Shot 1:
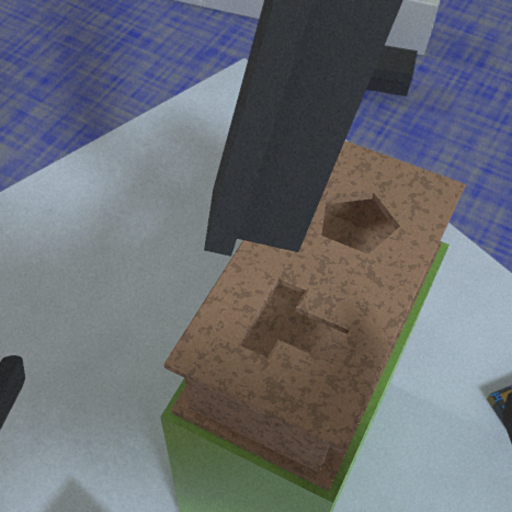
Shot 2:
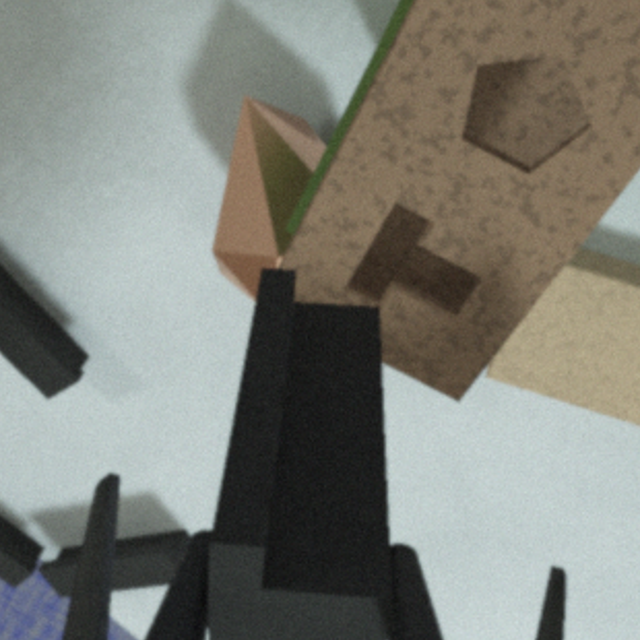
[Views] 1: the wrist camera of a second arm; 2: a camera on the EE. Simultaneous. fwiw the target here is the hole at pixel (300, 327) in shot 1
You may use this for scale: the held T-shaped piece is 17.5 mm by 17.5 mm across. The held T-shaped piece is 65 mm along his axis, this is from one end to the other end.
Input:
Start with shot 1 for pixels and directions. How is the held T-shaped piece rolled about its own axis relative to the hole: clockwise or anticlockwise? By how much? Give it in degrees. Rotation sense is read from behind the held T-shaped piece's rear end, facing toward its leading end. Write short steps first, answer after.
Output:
Across its leading end, its midline runs from [208, 218] to [298, 239]
Matched to the hole, that would run from [213, 208] to [295, 250]
So it's rolled about 22° anticlockwise
=> 22° anticlockwise

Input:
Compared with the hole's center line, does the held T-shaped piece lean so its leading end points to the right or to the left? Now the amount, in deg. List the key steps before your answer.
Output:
Leading end at [253, 229]
30 mm back along its center line: [301, 90]
If it were straight, that would be at [259, 107]
The difference has a component of 39.1 px to the right
At about 6.44 px/mm, that's 39.1 / 6.44 = 6.1 mm
Its rear end leans asin(6.1 / 30) = 12° that way, so its leading end points to the left
=> 12° left

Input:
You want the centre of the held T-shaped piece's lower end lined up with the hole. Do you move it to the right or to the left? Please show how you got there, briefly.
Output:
Leading end at [253, 229], hole at [300, 327]
Gap along the axis ≈ 25.5 mm
Pushed straight in, it lands at [250, 301]
Its miss has a component of 52.0 px to the left
Scale that way ≈ 4.65 px/mm
Offset = 52.0 / 4.65 = 11.2 mm
=> right

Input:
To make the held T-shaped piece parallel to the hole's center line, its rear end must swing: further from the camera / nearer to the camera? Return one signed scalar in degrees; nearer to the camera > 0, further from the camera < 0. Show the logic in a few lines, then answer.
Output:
If it were straight, the held T-shaped piece would be seen about 38° from end-on
It's seen about 50° from end-on
Its rear end leans 50 - 38 = 12° further from the camera, so its leading end points nearer to the camera
=> 12

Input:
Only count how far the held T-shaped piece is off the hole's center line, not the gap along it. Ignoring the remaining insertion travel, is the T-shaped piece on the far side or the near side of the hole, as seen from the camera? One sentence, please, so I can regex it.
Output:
It is on the far side.

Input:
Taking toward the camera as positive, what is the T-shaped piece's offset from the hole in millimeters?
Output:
-5.1 mm
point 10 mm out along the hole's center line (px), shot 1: [304, 302]
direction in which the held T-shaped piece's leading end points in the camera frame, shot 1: [-0.22, 0.66, 0.72]
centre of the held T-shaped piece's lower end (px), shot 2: [318, 325]
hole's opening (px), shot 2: [419, 273]
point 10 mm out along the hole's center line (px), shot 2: [408, 308]
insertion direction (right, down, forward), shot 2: [0.29, -0.65, 0.70]
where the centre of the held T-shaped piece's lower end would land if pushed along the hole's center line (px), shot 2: [356, 235]

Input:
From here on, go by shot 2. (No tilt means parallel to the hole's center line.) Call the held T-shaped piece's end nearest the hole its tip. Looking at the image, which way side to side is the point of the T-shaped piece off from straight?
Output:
Left

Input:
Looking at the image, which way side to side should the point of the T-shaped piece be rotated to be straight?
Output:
Right
